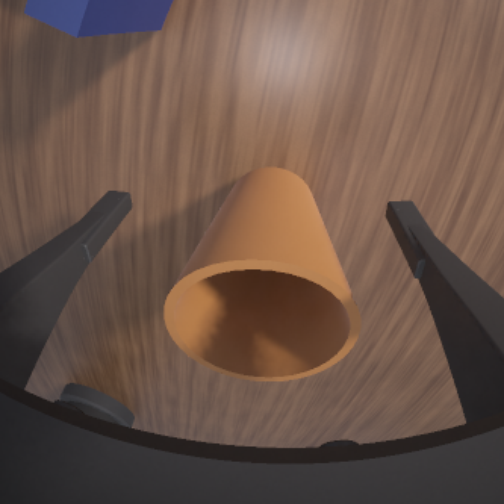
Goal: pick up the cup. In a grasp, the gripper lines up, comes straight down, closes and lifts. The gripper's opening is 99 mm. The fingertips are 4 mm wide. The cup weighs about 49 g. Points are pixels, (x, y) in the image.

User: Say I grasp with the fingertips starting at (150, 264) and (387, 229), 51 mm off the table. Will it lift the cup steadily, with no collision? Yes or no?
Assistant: Yes
